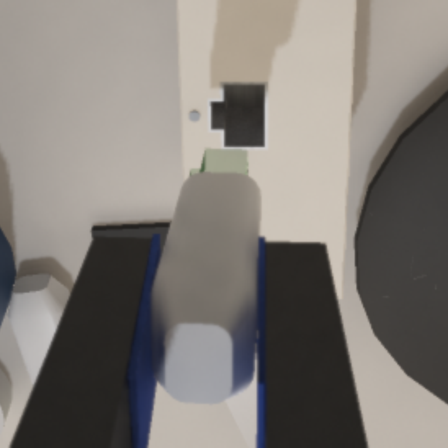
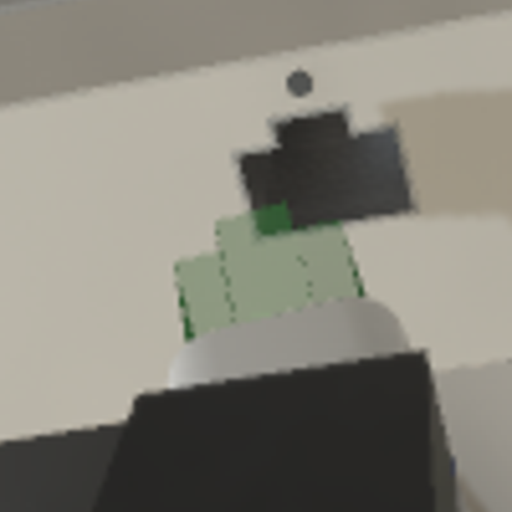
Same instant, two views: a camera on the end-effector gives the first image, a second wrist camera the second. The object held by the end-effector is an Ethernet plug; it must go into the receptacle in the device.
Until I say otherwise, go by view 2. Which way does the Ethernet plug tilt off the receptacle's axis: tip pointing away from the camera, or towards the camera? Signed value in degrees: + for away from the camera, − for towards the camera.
+5
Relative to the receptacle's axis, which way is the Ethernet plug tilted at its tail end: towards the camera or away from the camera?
Towards
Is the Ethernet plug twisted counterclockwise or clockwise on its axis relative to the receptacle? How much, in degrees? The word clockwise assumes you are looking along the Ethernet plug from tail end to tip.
0°
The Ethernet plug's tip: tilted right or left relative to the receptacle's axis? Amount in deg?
Left, 10°
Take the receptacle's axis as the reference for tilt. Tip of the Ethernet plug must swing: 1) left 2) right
2
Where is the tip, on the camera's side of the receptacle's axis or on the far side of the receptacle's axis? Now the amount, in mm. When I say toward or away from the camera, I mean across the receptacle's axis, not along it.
Camera's side, 1.4 mm
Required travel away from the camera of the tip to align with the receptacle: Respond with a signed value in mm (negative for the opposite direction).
+1.4
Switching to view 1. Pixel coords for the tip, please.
[226, 183]
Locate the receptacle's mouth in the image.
[244, 116]
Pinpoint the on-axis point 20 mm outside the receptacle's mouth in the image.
[241, 177]
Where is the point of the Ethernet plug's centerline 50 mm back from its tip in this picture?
[200, 349]
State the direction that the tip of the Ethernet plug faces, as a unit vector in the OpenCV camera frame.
[0.11, -0.22, 0.97]
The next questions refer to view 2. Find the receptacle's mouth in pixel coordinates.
[325, 183]
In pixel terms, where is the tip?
[267, 281]
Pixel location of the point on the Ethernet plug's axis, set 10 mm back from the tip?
[284, 351]
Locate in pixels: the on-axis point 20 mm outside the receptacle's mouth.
[308, 320]
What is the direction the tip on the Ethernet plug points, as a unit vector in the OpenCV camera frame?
[-0.10, -0.35, 0.93]
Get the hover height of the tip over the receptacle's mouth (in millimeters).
18.1 mm
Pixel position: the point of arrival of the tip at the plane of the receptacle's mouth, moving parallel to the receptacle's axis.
[287, 160]
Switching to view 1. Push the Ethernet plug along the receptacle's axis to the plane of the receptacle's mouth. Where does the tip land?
[230, 128]
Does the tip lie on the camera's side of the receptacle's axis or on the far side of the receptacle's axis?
Far side
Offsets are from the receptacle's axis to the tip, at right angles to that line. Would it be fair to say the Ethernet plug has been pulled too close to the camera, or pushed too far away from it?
pushed
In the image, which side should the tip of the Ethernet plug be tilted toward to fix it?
Left
